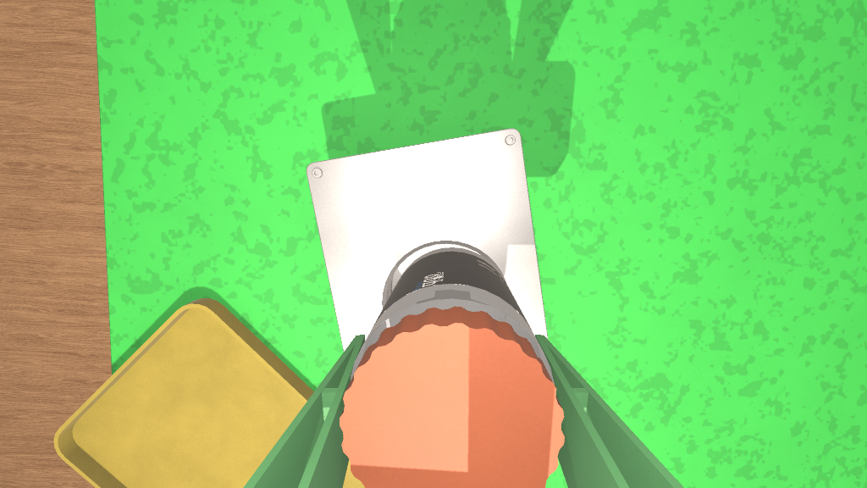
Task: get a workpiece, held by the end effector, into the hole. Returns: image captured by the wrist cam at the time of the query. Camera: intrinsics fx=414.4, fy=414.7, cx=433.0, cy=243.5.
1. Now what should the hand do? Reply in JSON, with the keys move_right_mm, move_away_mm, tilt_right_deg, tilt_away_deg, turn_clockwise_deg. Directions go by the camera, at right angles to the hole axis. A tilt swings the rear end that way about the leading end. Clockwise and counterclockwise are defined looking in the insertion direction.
{"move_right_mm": -2.7, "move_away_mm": 5.4, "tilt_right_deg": 3, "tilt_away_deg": 0, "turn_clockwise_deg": 0}
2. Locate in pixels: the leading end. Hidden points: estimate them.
(451, 303)
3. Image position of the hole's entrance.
(445, 303)
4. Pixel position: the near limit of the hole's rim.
(438, 244)
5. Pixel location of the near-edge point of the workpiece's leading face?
(445, 251)
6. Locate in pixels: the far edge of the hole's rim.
(453, 360)
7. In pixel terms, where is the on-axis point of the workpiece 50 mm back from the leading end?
(451, 345)
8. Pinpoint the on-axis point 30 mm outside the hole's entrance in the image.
(447, 323)
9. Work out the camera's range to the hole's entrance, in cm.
21.2 cm
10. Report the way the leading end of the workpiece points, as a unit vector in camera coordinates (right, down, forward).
[0.04, -0.14, 0.99]
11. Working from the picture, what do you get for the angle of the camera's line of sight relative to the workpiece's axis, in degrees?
16°
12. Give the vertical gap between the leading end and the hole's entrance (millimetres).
19.3 mm
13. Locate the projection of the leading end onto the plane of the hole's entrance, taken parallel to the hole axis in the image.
(449, 292)
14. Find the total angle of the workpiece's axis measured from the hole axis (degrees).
3°
